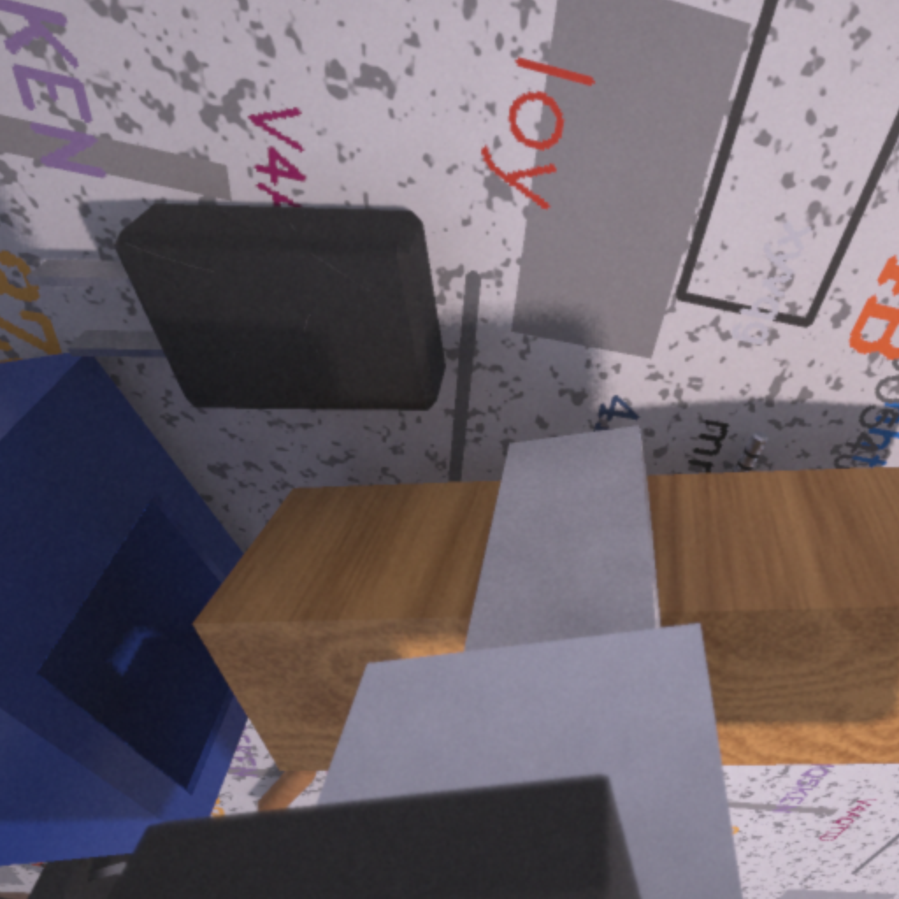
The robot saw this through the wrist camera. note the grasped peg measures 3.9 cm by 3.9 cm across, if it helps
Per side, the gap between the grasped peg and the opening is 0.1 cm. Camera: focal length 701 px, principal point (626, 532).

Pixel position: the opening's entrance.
(174, 643)
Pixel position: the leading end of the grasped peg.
(283, 625)
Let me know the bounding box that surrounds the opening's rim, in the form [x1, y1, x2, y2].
[42, 498, 259, 788]
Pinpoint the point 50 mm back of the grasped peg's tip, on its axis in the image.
(535, 619)
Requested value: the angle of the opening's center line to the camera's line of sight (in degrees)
53°
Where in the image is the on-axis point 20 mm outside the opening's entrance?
(270, 631)
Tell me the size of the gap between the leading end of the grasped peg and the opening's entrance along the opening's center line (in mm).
22.8 mm
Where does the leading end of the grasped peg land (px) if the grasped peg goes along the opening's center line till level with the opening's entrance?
(173, 638)
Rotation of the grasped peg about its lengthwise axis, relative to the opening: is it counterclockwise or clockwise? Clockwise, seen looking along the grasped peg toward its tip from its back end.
clockwise
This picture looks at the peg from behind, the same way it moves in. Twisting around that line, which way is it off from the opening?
Clockwise.
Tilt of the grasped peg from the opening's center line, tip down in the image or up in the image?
up
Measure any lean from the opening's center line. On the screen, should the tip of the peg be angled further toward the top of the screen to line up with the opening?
No
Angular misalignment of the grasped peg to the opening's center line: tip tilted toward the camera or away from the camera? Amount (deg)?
toward, 1°
